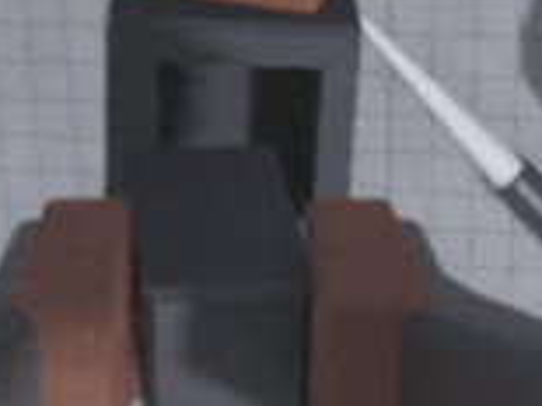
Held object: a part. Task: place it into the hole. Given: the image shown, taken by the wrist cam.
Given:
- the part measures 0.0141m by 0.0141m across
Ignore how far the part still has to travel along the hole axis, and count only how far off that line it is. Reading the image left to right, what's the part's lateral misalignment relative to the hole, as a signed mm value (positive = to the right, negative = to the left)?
-4 mm
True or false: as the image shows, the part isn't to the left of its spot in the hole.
False
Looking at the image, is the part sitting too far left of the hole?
Yes
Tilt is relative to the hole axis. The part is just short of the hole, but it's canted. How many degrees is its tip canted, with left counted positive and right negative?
+6°
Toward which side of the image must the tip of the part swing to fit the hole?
Right
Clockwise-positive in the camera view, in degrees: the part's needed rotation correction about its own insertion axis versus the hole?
2°
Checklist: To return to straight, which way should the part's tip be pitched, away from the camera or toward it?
The tip should be pitched 6° away from the camera.
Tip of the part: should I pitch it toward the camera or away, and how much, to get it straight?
Away, 6°
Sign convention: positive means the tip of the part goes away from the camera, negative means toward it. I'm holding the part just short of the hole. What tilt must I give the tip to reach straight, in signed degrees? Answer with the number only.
6
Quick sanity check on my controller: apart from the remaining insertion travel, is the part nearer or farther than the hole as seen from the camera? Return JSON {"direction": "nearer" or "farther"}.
{"direction": "farther"}
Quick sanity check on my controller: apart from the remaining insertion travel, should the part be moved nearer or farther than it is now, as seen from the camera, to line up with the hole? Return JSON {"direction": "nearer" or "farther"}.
{"direction": "nearer"}
